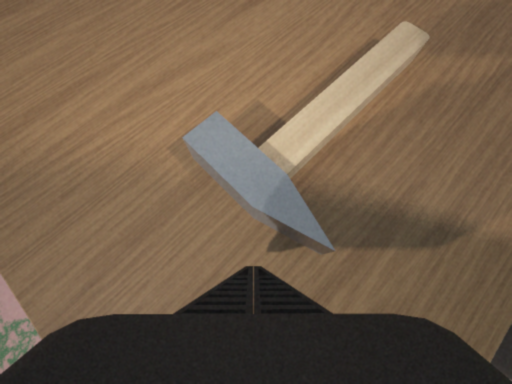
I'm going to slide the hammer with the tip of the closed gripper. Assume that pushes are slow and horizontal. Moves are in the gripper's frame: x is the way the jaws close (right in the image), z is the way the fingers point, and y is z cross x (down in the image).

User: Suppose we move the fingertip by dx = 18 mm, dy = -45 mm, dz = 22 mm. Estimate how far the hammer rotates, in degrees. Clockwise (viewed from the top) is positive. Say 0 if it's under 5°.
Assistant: -22
